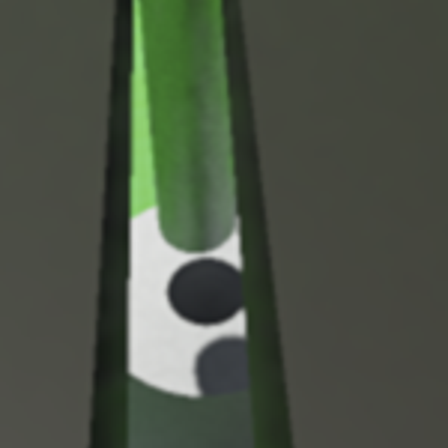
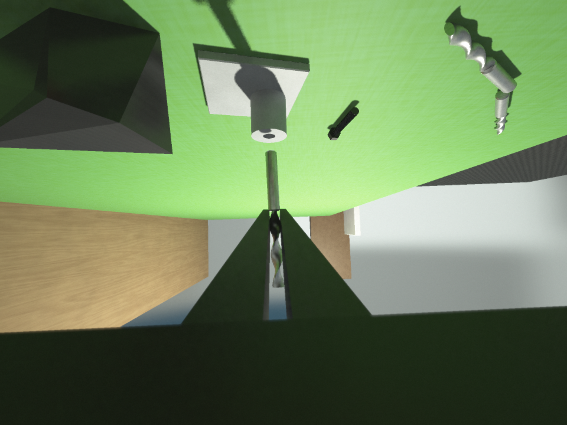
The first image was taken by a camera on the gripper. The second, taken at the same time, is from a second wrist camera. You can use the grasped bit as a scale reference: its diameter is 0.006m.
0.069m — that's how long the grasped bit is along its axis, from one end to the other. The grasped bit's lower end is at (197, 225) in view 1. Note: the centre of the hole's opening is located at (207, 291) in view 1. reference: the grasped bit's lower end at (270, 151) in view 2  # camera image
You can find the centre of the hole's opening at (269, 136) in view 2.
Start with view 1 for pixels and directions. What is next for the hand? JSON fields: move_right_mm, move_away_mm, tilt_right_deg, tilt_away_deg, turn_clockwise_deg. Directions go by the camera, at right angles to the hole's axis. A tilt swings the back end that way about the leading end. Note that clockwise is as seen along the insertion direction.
{"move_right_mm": 0.7, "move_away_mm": -0.1, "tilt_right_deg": 1, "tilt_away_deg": 1, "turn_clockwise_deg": 0}
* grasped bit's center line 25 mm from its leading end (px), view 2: (273, 199)
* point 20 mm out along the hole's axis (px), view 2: (270, 173)
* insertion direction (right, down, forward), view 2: [-0.03, -1.00, 0.07]
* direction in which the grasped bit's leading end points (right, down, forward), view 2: [-0.06, -1.00, 0.08]
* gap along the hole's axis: 8 mm
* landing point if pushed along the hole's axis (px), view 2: (270, 136)
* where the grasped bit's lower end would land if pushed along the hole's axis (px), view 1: (198, 289)
